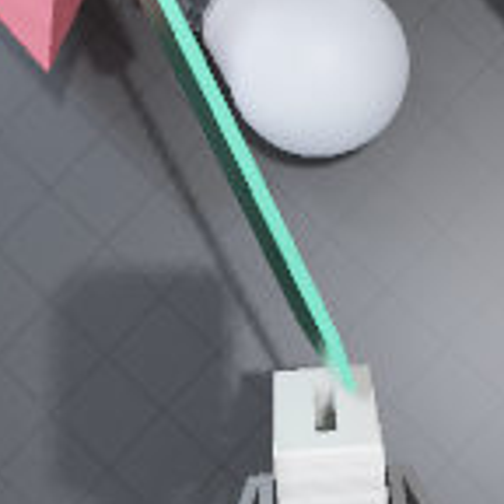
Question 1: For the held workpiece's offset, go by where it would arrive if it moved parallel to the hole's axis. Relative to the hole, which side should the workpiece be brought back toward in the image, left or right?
Left
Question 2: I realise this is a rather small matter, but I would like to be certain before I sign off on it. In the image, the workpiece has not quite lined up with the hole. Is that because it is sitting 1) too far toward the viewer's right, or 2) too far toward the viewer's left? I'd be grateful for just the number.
1
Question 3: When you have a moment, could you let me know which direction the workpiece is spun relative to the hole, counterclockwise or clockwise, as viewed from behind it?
Counterclockwise
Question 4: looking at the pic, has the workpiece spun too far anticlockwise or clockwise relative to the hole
anticlockwise
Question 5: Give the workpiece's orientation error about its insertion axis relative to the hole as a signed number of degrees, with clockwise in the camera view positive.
-14.8°
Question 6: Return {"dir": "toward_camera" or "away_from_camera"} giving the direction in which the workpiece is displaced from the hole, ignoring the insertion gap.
{"dir": "away_from_camera"}
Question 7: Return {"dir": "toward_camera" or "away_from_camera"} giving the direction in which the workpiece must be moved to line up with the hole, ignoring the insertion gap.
{"dir": "toward_camera"}
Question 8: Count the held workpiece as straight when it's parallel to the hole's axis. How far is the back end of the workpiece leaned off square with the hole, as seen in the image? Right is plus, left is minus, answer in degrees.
-20.6°
